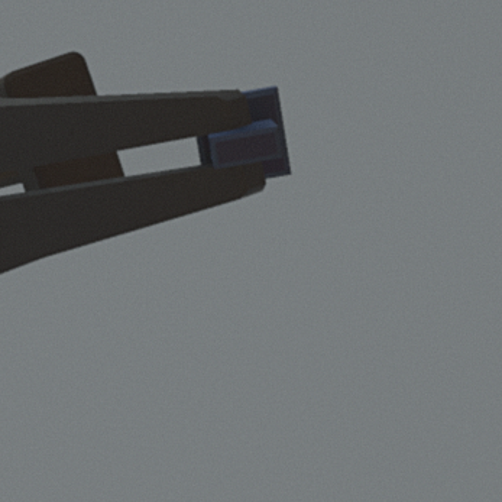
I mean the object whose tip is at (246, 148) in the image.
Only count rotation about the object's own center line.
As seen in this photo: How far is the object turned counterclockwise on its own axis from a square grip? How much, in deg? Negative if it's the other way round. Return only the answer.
-4

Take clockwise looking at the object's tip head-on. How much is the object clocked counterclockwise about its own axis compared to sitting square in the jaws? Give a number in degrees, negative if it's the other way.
-4

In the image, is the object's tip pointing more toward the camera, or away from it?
Toward

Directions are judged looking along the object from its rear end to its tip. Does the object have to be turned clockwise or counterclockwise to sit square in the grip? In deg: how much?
Clockwise, 4°

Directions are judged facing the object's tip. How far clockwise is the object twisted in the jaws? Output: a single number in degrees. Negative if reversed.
4
